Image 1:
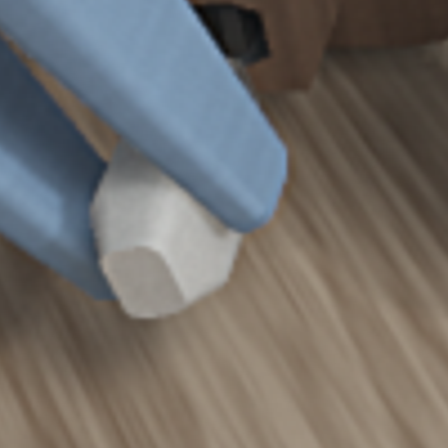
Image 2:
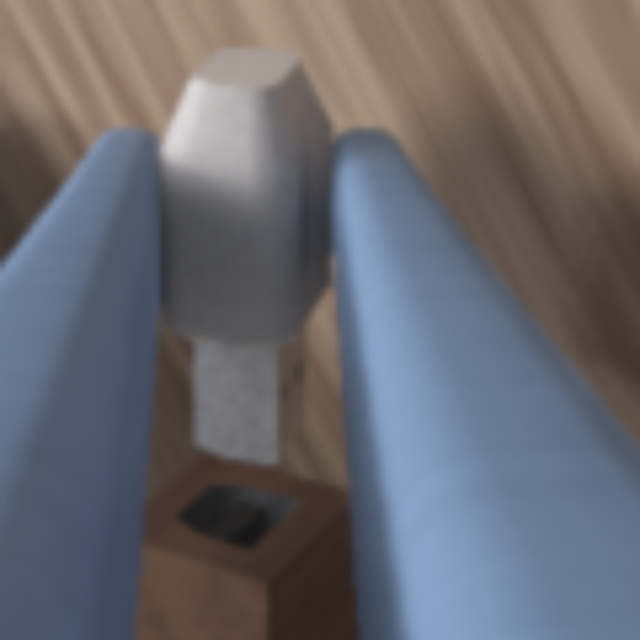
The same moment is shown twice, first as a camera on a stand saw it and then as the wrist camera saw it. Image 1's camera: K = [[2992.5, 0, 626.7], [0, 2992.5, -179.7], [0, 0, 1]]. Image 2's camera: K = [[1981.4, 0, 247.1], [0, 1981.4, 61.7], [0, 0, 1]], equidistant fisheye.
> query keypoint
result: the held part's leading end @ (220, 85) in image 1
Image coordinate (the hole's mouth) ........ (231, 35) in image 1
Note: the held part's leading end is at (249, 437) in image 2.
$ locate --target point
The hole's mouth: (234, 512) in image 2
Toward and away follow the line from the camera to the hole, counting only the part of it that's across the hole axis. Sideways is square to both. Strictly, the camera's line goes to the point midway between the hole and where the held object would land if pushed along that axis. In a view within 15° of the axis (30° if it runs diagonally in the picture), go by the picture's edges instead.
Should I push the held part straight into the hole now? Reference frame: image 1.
Not yet. Twist the held part 13° clockwise, as seen from its rear end. Shift the held part 1.0 mm left and 2.0 mm toward the camera. Then push it straight in.
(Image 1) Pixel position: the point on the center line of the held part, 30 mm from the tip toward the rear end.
(148, 270)
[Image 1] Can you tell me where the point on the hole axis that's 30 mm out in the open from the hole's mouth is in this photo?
(159, 214)
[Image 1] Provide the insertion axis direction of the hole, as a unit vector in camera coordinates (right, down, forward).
[0.13, -0.54, 0.83]
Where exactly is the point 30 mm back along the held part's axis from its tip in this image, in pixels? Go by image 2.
(246, 90)
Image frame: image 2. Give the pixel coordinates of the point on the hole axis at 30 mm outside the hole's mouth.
(233, 173)
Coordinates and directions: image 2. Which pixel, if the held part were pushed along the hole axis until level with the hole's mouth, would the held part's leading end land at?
(248, 501)
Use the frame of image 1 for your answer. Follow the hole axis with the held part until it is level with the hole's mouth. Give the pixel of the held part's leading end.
(234, 51)
